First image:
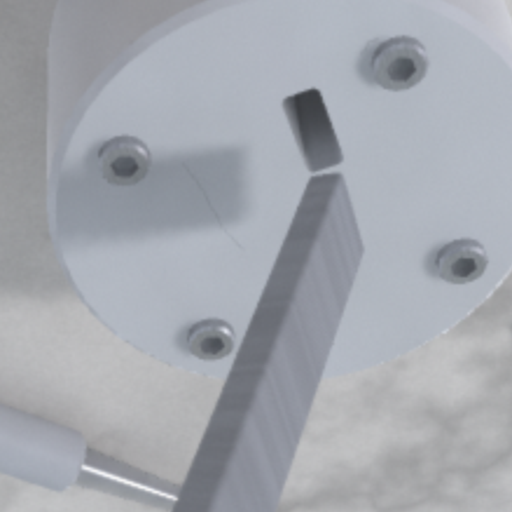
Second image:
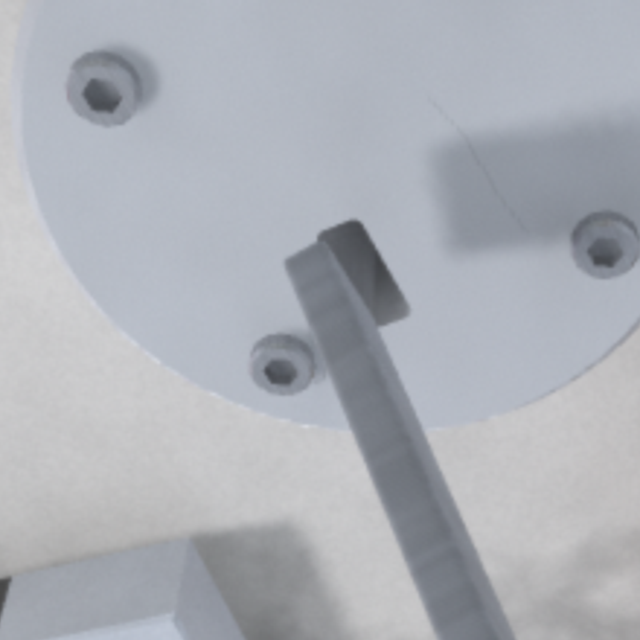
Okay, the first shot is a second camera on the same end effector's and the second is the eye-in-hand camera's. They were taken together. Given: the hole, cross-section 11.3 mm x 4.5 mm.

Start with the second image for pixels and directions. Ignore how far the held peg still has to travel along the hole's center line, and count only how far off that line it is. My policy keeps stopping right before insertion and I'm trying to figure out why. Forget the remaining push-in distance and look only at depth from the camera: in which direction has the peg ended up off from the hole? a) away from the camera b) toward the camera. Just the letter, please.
b
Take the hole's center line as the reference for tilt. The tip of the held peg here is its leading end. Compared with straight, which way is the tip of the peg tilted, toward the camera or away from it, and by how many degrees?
Toward the camera, 2°
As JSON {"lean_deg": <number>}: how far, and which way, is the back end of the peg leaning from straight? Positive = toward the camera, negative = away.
{"lean_deg": -2}
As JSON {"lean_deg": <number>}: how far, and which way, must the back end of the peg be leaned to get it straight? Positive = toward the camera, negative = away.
{"lean_deg": 2}
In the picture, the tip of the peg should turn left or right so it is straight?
right
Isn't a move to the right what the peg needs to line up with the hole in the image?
Yes
